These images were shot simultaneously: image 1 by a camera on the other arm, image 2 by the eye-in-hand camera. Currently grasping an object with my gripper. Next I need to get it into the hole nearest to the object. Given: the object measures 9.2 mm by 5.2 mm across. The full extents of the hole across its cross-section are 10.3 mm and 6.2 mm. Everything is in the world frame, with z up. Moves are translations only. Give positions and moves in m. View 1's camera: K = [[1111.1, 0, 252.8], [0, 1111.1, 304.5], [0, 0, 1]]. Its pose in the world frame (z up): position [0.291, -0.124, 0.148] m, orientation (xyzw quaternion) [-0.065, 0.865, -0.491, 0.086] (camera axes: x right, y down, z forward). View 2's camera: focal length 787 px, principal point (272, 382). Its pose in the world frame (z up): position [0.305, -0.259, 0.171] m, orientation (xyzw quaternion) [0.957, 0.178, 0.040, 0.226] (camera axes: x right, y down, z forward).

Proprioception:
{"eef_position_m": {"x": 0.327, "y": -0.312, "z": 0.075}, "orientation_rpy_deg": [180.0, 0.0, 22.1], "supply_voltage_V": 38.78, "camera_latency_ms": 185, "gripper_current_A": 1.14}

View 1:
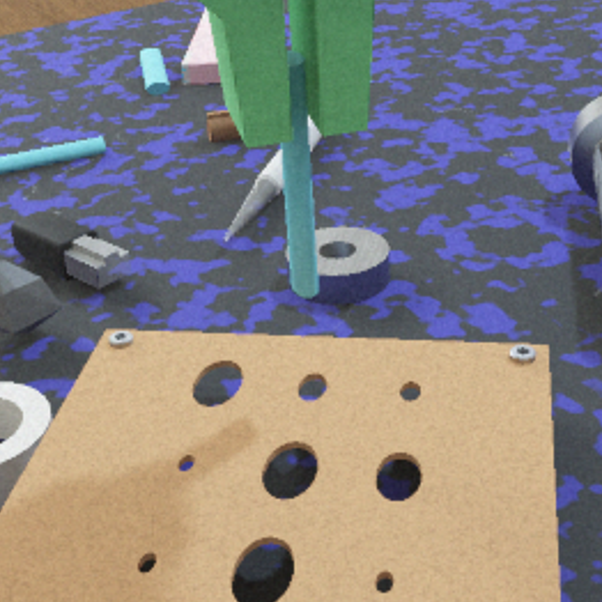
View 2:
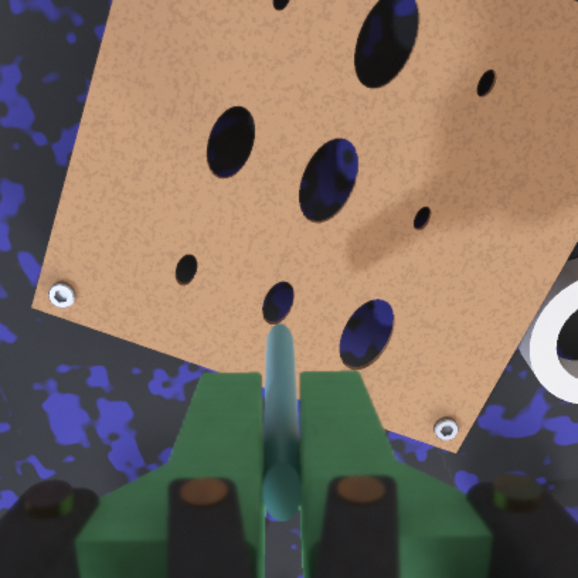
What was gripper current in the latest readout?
1.14 A

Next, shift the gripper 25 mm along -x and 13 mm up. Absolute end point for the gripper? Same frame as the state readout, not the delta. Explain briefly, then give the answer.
Now at {"x": 0.327, "y": -0.312, "z": 0.075}
Move by {"x": -0.025, "y": 0.000, "z": 0.013}
x: 0.327 - 0.025 = 0.302
y: -0.312 + 0.000 = -0.312
z: 0.075 + 0.013 = 0.088
Answer: {"x": 0.302, "y": -0.312, "z": 0.088}
